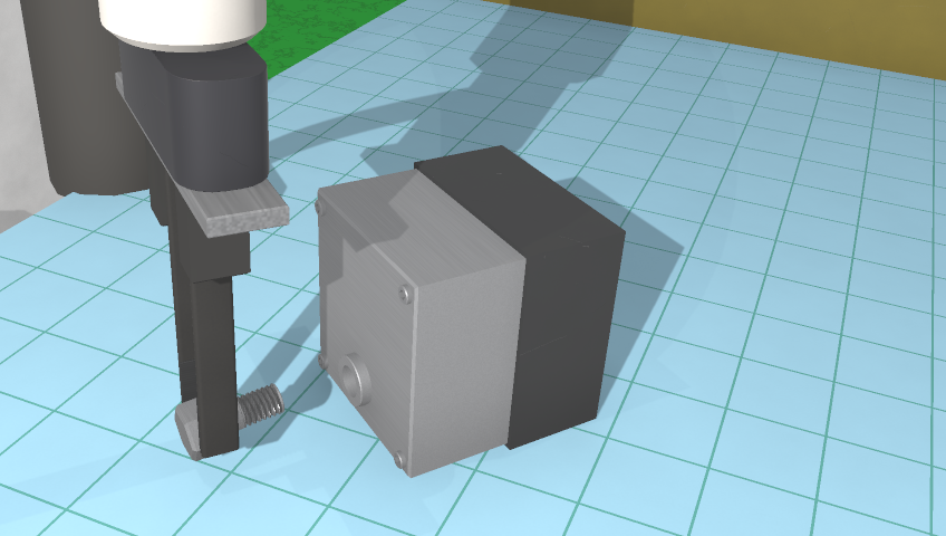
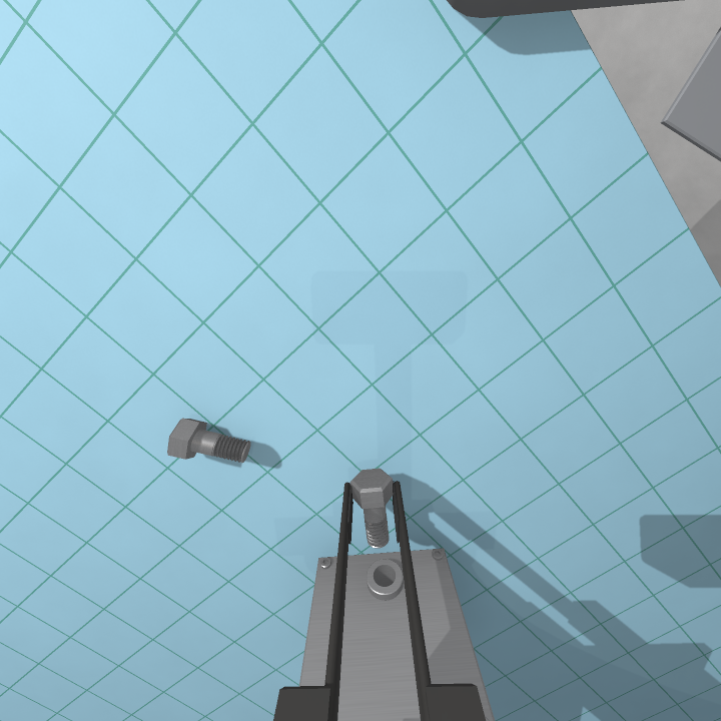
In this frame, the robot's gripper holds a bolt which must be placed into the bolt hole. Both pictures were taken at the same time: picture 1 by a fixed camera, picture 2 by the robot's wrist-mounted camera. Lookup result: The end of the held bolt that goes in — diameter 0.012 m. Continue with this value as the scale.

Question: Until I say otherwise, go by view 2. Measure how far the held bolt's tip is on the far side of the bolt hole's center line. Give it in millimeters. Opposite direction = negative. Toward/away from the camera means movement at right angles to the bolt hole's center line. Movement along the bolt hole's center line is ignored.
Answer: -3.6

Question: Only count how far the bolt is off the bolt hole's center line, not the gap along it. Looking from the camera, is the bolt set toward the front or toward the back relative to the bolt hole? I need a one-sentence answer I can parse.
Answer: It is set toward the front.

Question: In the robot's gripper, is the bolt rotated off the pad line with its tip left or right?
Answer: Right

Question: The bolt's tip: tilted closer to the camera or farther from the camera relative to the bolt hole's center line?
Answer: Closer
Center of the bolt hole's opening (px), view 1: (349, 381)
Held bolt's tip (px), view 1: (278, 397)
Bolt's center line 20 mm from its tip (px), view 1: (227, 417)
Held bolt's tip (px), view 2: (378, 539)
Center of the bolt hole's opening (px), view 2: (384, 575)
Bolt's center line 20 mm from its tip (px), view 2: (374, 506)
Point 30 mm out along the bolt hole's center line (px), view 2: (380, 533)
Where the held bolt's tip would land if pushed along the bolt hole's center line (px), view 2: (382, 581)
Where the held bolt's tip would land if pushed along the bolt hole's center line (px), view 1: (351, 375)
